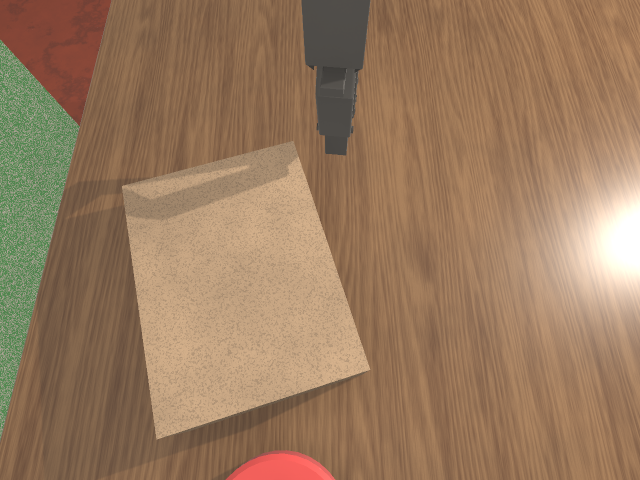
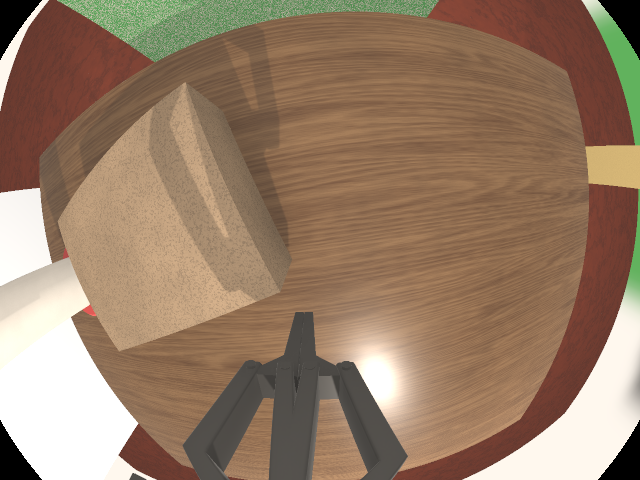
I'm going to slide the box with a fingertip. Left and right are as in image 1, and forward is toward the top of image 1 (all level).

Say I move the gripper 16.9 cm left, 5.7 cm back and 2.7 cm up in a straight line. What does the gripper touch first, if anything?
The box
